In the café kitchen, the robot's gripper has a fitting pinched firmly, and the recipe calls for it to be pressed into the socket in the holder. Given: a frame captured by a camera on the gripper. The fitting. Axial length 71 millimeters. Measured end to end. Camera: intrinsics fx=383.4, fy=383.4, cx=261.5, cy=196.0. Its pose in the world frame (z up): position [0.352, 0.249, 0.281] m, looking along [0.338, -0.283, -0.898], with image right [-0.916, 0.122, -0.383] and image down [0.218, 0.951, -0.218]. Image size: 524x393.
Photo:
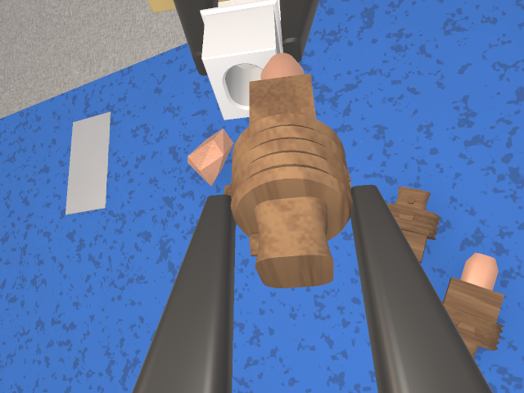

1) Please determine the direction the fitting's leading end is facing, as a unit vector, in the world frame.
[0.00, -0.97, -0.26]

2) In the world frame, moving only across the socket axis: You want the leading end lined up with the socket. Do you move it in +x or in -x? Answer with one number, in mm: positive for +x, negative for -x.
14.7

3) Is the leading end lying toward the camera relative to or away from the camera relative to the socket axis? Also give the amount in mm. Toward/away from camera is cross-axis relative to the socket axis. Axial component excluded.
Toward, 8.9 mm

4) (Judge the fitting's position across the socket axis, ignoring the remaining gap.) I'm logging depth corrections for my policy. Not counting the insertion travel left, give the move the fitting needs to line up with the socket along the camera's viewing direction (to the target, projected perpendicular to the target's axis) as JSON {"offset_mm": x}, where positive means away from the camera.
{"offset_mm": 8.9}

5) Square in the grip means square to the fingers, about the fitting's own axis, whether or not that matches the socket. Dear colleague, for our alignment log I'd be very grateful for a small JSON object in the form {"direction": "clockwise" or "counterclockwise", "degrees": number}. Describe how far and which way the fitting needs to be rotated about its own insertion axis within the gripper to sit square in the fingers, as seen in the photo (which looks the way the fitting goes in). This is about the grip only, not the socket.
{"direction": "clockwise", "degrees": 3}

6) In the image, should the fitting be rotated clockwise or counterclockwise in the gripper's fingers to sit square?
clockwise

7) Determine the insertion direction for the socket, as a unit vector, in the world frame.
[0.00, -0.97, -0.26]

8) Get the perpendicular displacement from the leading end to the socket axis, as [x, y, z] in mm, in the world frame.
[14.7, 0.9, -3.5]

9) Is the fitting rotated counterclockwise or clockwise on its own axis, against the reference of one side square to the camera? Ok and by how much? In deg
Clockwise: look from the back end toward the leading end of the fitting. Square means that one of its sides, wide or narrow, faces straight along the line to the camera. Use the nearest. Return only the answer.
Counterclockwise, 3°

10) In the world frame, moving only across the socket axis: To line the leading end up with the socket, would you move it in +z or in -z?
-z
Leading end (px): (282, 68)
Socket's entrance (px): (247, 88)
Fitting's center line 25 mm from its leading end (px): (286, 126)
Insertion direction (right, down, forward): [-0.02, -0.86, 0.51]
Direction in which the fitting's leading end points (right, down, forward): [-0.02, -0.86, 0.51]
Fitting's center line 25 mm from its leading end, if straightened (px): (286, 126)
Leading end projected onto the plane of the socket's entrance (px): (282, 67)
